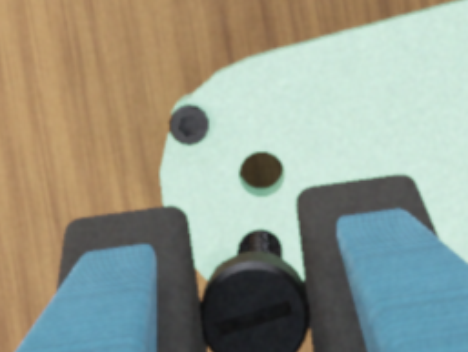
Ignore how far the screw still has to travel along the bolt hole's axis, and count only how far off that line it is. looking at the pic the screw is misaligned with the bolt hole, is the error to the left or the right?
to the left
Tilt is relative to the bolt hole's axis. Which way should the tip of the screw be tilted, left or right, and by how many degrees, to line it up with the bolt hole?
Left, 1.9 degrees
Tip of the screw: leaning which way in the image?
Right
